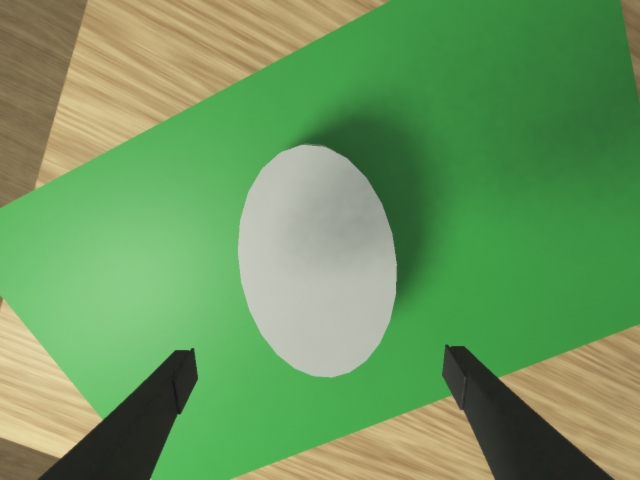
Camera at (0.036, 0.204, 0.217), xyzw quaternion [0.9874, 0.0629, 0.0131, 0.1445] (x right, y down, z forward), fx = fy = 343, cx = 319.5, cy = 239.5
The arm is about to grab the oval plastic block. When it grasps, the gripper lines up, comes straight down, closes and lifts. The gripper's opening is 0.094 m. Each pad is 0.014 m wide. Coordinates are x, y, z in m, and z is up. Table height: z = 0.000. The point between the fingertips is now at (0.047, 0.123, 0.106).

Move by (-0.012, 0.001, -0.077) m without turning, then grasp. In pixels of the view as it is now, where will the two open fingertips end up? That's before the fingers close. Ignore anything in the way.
(220, 278) and (378, 276)

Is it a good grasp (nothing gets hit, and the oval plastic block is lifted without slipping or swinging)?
No.

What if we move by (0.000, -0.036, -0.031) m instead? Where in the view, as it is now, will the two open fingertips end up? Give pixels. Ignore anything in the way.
(215, 386) and (404, 383)

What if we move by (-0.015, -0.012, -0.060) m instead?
(205, 310) and (374, 308)

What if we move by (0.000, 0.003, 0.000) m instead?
(196, 355) and (445, 352)

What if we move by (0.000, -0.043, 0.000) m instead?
(193, 450) and (419, 446)

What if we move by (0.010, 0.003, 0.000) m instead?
(224, 359) and (472, 355)

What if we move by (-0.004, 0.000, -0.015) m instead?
(198, 340) and (421, 337)

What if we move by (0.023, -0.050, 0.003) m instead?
(246, 475) and (471, 471)

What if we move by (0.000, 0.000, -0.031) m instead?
(218, 322) and (420, 319)
